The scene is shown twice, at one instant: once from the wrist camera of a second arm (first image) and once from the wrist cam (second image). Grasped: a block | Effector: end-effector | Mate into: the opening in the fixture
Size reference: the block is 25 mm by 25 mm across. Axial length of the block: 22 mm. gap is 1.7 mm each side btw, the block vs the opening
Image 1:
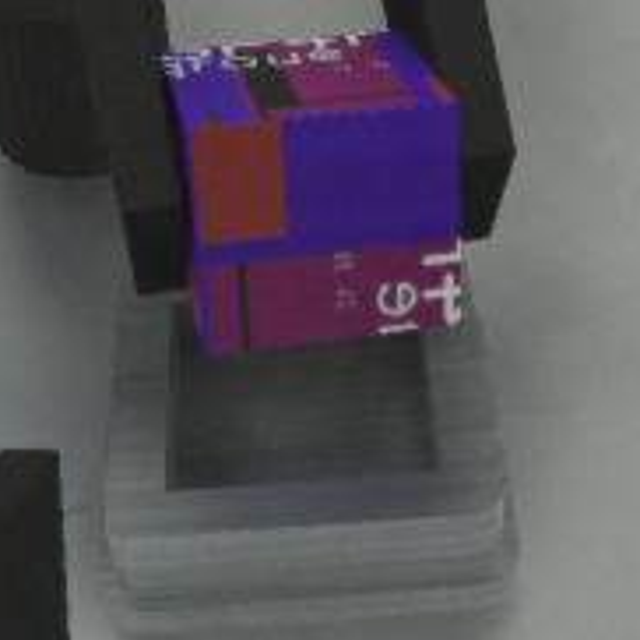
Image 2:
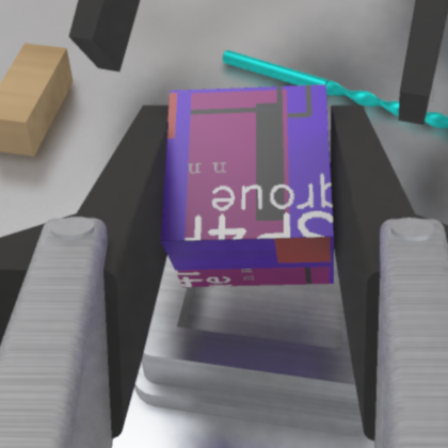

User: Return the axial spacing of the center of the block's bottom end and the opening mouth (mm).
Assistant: 14.2 mm
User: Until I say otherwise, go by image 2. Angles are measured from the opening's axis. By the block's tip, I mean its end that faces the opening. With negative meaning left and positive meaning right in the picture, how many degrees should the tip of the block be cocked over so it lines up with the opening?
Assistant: -3.7°
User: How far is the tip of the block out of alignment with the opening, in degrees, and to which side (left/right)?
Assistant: 3.7 degrees, right
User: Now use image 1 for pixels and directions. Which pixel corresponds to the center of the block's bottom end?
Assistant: (312, 288)
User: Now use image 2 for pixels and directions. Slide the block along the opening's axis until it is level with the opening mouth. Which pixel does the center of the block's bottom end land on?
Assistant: (258, 263)
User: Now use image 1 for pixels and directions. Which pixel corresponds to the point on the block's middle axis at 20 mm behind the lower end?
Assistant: (302, 99)
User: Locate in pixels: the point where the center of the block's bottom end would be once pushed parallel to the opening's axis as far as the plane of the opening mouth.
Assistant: (320, 385)
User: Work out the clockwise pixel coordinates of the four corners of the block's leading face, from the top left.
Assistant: (178, 255), (405, 230), (461, 324), (204, 356)
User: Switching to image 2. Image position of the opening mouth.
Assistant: (270, 269)
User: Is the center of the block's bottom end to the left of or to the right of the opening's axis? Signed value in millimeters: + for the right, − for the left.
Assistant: -2.1
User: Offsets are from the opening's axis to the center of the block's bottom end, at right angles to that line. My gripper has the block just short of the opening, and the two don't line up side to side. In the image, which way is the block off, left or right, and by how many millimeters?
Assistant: Left, 2.1 mm
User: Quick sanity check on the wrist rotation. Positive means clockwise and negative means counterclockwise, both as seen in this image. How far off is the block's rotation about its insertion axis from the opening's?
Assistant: -8.4°
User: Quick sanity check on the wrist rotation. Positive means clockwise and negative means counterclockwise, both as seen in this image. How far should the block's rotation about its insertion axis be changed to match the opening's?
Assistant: 8.4°
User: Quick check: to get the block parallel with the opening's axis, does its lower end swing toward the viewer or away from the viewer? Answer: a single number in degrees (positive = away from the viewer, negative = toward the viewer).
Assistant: -17.9
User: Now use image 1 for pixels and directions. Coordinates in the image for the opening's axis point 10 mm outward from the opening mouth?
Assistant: (293, 314)
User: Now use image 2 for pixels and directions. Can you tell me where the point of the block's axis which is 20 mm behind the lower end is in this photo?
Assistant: (248, 165)
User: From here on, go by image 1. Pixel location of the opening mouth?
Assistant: (299, 381)
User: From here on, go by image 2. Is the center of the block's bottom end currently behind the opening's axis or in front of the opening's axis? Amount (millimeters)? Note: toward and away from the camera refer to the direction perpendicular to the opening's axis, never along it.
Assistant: Behind, 1.1 mm
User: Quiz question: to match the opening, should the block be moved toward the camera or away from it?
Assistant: Toward it
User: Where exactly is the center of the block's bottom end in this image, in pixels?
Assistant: (257, 213)
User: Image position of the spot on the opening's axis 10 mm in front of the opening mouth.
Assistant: (270, 234)
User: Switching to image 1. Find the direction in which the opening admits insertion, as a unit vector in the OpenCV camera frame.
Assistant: [0.01, 0.72, 0.69]
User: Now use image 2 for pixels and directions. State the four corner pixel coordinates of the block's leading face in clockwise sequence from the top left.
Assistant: (189, 150), (326, 146), (333, 283), (183, 287)
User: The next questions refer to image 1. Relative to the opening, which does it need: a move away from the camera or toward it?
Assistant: away
